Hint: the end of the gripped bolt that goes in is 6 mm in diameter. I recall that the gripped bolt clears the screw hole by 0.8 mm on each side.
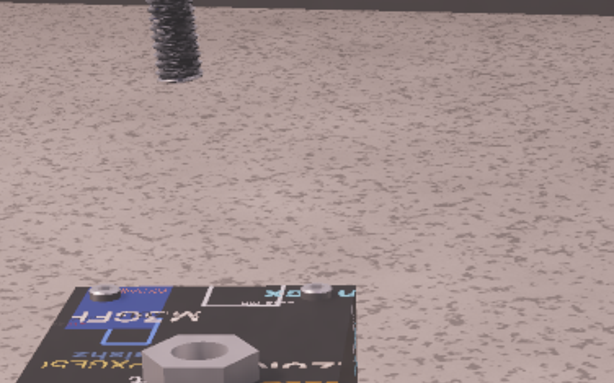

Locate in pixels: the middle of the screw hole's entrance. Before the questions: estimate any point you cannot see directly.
(199, 350)
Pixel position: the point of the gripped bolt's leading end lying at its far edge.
(180, 74)
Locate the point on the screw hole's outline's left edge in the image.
(170, 352)
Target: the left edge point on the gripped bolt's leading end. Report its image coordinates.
(157, 82)
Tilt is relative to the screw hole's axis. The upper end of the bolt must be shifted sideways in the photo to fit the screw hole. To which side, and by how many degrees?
Right, 4.9°
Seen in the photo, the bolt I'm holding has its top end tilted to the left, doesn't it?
Yes
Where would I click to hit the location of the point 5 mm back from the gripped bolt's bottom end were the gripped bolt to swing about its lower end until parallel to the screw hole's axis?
(178, 38)
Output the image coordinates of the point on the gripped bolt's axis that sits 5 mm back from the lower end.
(175, 38)
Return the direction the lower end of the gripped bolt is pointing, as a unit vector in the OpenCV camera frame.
[0.13, 0.92, 0.38]
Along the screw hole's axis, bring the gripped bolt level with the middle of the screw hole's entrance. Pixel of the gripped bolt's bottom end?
(193, 351)
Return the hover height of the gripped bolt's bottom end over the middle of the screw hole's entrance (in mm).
35.3
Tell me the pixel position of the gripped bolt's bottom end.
(180, 79)
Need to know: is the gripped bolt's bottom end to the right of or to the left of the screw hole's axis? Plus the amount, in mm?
0.8 mm left
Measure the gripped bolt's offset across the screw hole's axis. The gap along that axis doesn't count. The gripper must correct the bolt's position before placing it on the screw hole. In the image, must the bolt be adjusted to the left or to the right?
To the right
